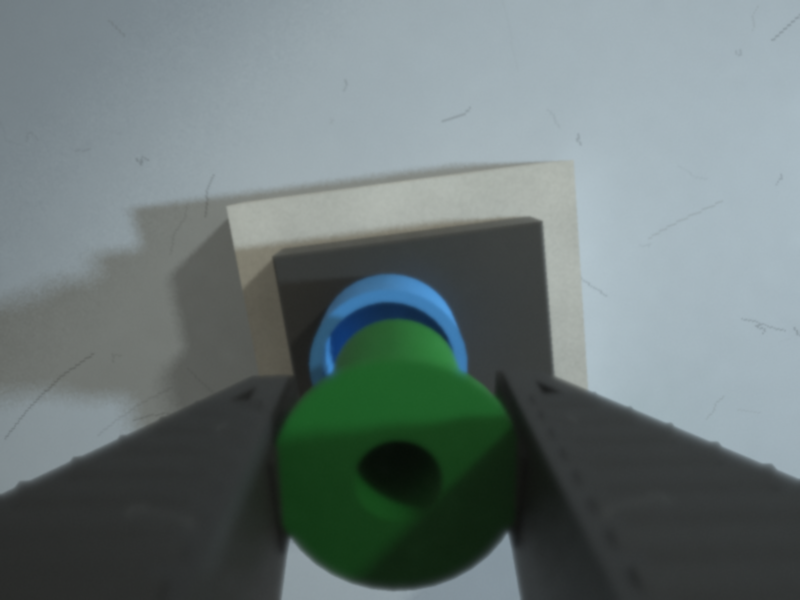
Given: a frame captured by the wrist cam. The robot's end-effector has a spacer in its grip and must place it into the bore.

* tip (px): [395, 380]
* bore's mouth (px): [388, 366]
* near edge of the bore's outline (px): [388, 301]
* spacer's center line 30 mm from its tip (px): [397, 470]
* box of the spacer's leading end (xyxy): [332, 319, 459, 439]
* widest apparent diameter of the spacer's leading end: 127 px
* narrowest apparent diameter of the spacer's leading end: 119 px
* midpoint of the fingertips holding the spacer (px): [396, 415]
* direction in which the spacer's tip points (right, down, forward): [-0.01, -0.22, 0.98]
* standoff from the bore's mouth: 7 mm
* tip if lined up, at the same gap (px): [388, 380]
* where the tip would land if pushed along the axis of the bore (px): [395, 367]
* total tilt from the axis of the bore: 0 degrees
